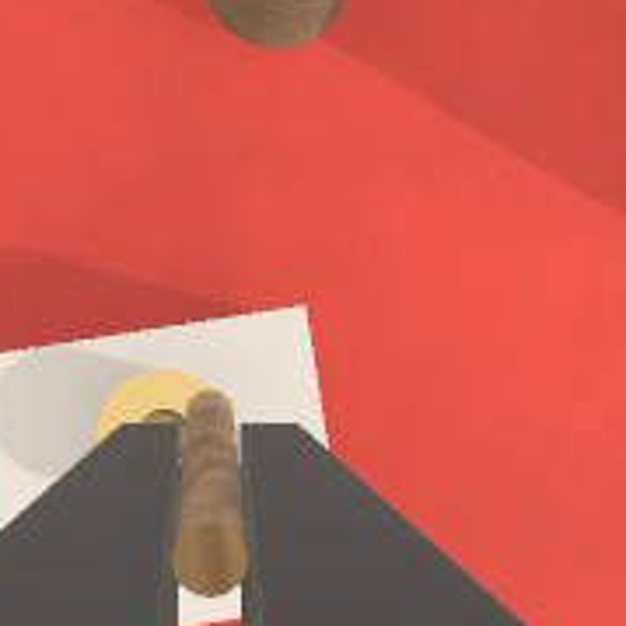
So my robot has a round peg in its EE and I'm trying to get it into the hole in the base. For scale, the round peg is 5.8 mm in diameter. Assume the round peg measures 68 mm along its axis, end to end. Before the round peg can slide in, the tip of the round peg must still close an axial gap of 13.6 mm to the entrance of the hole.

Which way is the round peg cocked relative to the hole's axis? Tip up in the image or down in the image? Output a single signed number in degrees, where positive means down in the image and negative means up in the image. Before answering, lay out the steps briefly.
Tip at (209, 413)
50 mm back along its center line: (209, 506)
If it were straight, that would be at (247, 398)
The difference has a component of 107.9 px down in the image
At about 11.41 px/mm, that's 107.9 / 11.41 = 9.5 mm
Its back end leans asin(9.5 / 50) = 11° that way, so its tip points up in the image
Answer: -11
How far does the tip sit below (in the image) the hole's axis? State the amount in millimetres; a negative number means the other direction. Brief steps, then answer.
Tip at (209, 413), hole at (164, 437)
Gap along the axis ≈ 13.6 mm
Pushed straight in, it lands at (202, 416)
Its miss has a component of 20.7 px up in the image
Scale that way ≈ 7.78 px/mm
Offset = 20.7 / 7.78 = 2.7 mm
Answer: -2.7
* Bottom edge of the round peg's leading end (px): (209, 437)
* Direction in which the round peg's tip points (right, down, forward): [0.00, -0.19, 0.98]
